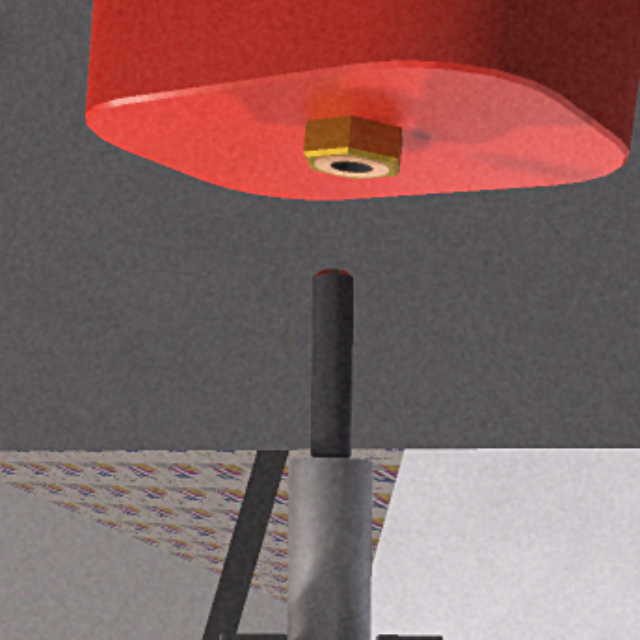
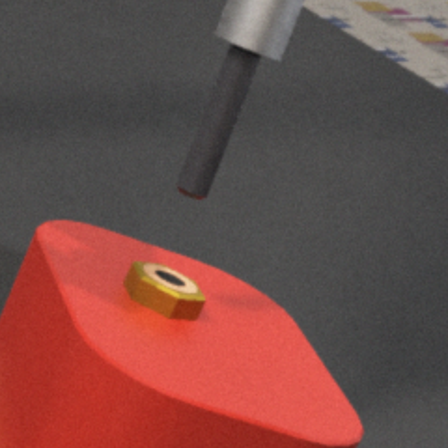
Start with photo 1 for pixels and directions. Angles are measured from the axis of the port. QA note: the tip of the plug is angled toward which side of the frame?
Left

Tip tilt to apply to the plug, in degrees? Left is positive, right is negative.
-5°

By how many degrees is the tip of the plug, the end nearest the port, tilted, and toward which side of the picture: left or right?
5° to the left

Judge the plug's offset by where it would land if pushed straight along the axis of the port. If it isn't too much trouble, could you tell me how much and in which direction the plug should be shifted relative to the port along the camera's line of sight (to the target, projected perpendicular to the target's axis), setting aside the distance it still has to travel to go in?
1.9 mm away from the camera

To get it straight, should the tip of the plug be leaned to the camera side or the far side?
Lean it 4° to the camera side.

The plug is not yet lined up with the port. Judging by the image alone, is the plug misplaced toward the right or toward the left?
Toward the left
